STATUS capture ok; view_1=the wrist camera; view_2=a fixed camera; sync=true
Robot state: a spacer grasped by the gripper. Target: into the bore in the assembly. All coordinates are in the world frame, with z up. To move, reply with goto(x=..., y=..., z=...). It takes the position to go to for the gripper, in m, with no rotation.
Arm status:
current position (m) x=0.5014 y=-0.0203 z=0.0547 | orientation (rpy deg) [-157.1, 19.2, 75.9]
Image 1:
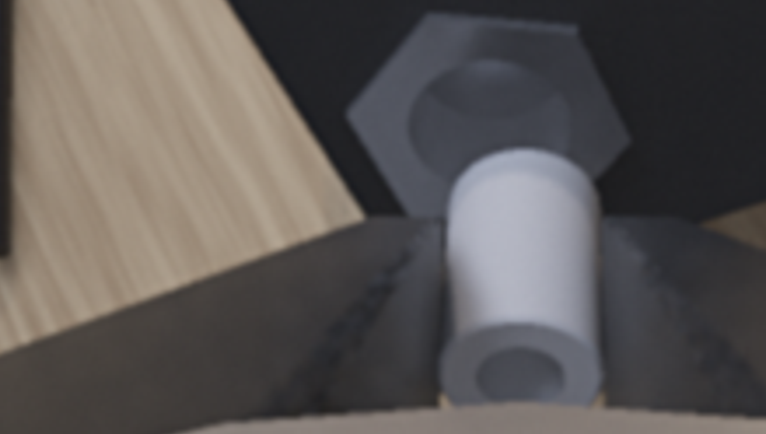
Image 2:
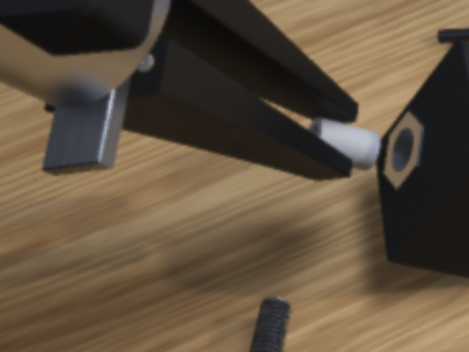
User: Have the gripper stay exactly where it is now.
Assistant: goto(x=0.5014, y=-0.0203, z=0.0547)
